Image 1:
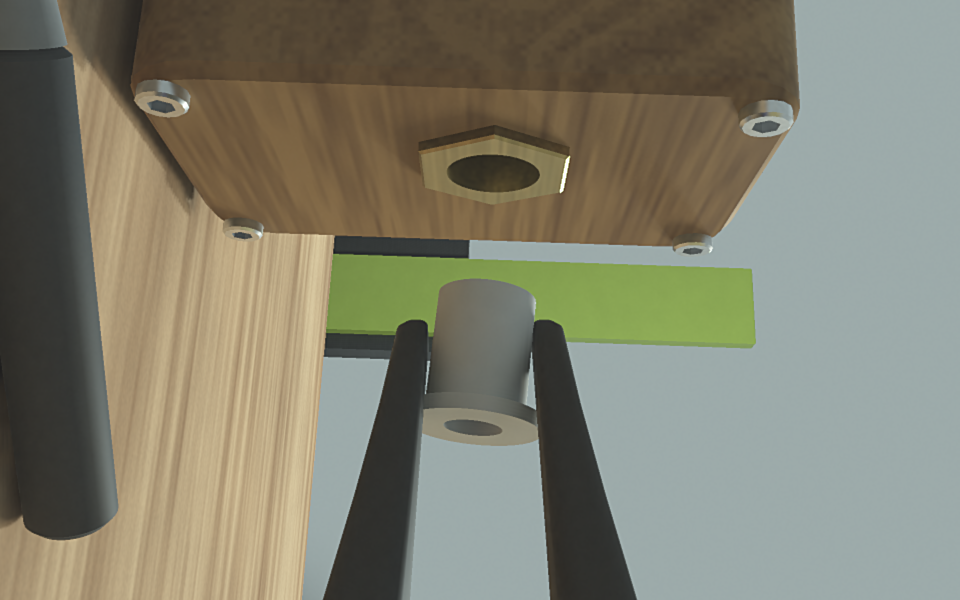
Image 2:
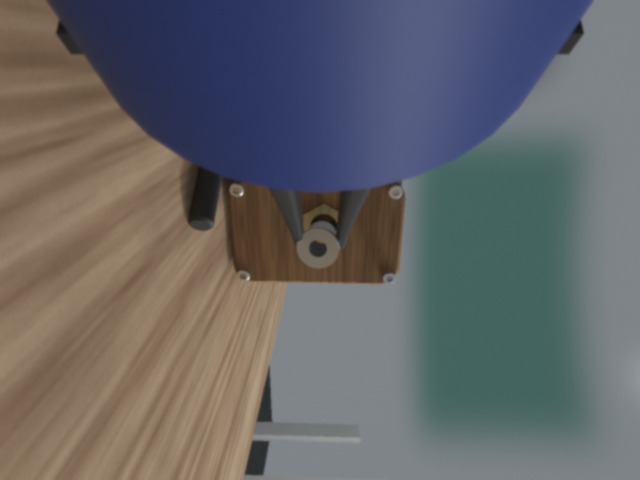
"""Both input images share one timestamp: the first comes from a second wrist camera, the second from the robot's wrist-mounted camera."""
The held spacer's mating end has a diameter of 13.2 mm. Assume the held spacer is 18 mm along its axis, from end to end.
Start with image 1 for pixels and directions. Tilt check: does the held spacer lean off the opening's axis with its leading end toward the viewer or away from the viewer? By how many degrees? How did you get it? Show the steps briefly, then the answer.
If it were straight, the held spacer would be seen about 73° from end-on
It's seen about 68° from end-on
Its back end leans 73 - 68 = 5° toward the viewer, so its leading end points away from the viewer
Answer: away, 5 degrees
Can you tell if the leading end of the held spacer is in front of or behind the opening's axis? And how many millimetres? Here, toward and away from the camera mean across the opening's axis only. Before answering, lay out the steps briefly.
Image 1: leading end at (487, 298), opening at (493, 174)
Image 2: leading end at (322, 235), opening at (323, 226)
Let g be the gap along the axis, d the offset away from image 1's camera, and s the offset to the right in image 1
s ≈ -0.2 mm
In image 1 it looks 16.6 mm out along the axis: 0.92 g + 0.4 d = 16.6
In image 2 it looks 4.0 mm out along the axis: 0.38 g + 0.92 d - 0.06 s = 4.0
Solving: g = 19.7 mm, d = -3.8 mm
Answer: in front, 3.8 mm
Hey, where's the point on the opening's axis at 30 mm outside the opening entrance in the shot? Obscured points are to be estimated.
(485, 377)
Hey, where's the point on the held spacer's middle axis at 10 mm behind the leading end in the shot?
(479, 368)
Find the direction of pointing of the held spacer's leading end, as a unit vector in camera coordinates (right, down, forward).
[0.10, -0.92, 0.37]
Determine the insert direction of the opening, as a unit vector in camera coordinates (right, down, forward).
[0.04, -0.96, 0.29]
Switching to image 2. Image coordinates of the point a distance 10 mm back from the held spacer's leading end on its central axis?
(319, 242)
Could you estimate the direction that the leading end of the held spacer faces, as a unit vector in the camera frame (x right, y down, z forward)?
[0.10, -0.33, 0.94]
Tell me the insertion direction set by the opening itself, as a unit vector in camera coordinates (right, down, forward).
[0.04, -0.41, 0.91]
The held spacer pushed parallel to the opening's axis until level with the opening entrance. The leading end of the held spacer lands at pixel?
(323, 219)
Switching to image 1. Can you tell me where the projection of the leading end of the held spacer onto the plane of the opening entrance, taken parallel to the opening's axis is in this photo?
(492, 162)
